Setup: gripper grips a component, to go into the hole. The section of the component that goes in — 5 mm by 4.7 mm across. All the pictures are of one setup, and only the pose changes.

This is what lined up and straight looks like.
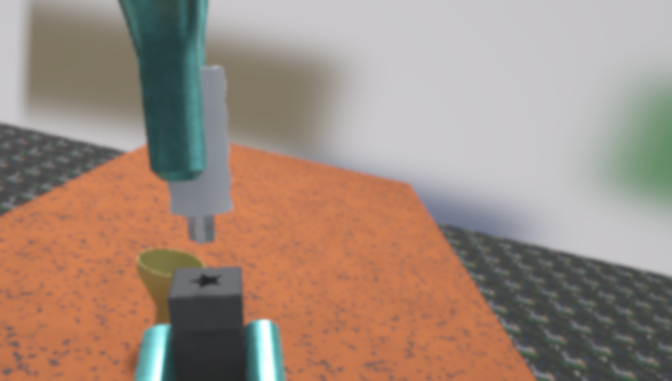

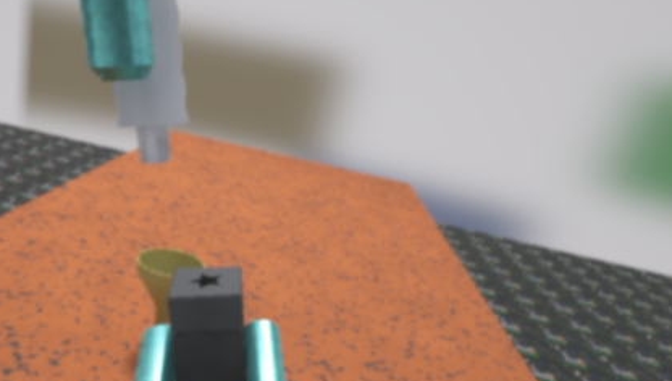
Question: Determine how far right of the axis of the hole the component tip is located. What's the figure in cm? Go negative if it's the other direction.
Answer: -0.65

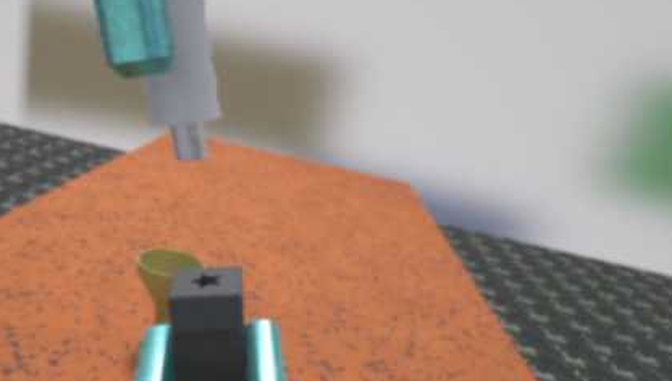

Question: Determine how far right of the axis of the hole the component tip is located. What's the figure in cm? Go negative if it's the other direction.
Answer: -0.08

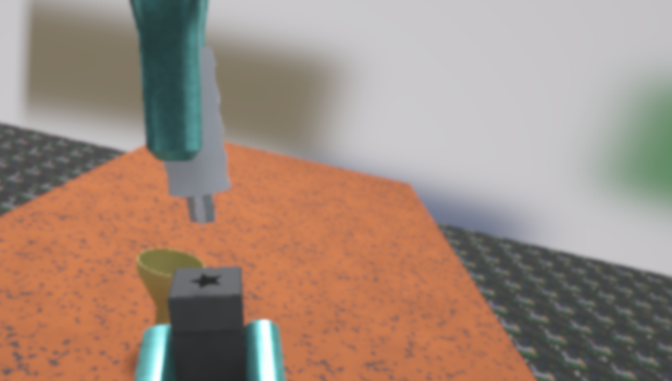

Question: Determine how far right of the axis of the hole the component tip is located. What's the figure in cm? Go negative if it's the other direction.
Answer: 0.04

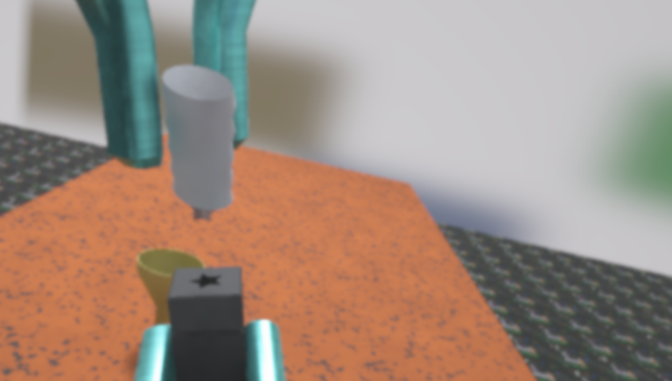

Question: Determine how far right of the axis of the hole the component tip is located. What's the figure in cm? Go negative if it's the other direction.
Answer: 0.04

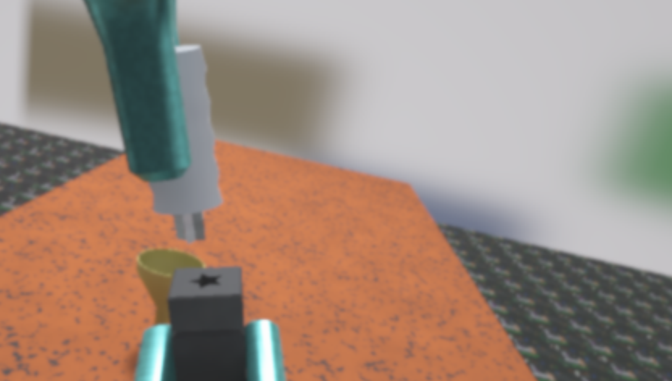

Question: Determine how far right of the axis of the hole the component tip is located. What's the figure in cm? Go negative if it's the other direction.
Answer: -0.17

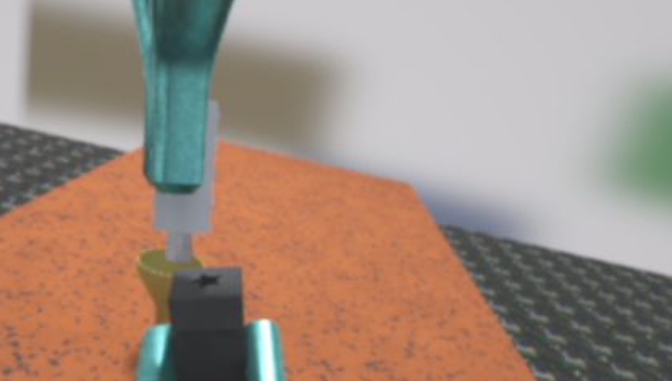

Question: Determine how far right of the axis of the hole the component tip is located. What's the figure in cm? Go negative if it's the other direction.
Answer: -0.46

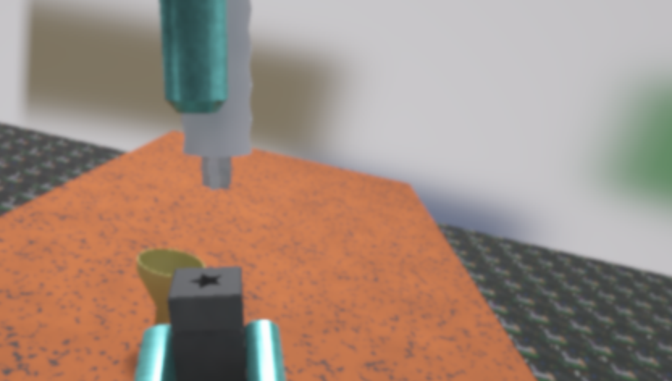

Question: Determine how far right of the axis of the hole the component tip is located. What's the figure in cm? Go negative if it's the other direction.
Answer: 0.31
